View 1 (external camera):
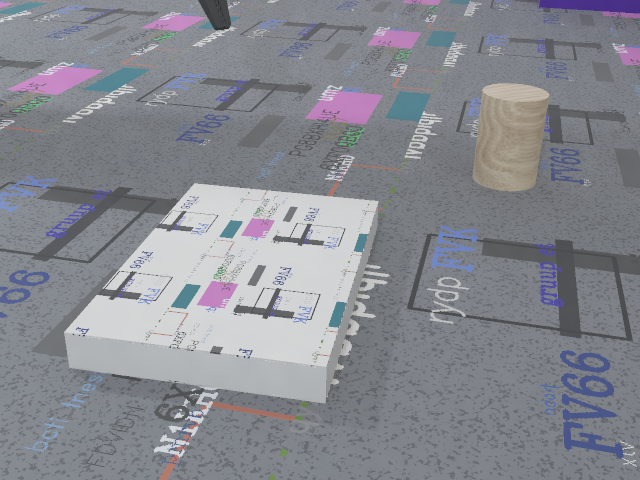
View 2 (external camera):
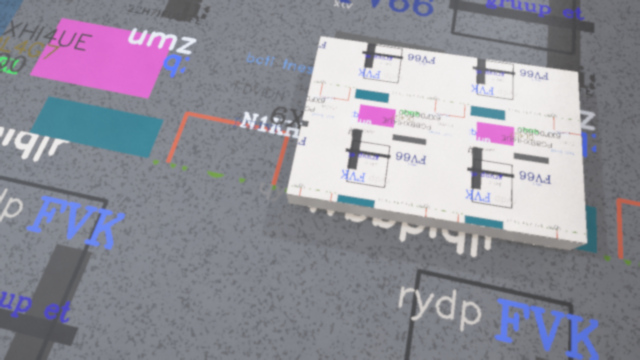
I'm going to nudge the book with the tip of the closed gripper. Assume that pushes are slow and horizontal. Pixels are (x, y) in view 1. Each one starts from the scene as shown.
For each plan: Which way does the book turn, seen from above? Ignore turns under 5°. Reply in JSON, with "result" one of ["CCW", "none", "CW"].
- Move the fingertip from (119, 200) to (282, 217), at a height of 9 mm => {"result": "CW"}
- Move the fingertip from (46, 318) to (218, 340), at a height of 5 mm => {"result": "CCW"}
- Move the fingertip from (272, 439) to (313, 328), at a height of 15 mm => {"result": "CCW"}
